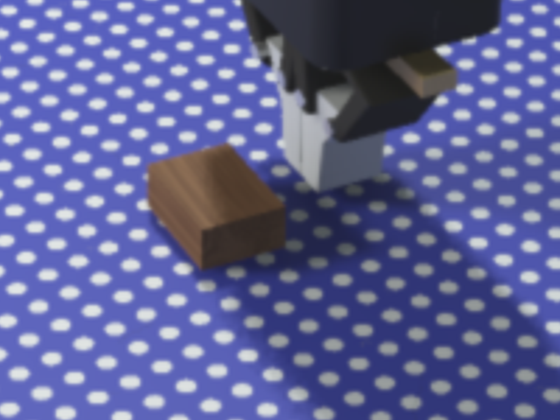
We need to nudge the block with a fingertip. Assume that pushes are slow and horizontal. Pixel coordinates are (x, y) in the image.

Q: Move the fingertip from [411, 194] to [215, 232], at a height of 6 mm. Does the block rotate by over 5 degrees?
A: Yes
